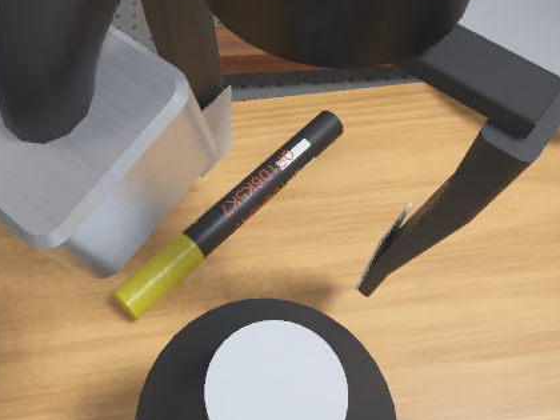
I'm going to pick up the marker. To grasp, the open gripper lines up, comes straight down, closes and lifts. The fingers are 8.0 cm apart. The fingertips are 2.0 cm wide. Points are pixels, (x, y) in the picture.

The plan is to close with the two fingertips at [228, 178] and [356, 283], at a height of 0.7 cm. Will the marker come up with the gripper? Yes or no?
Yes
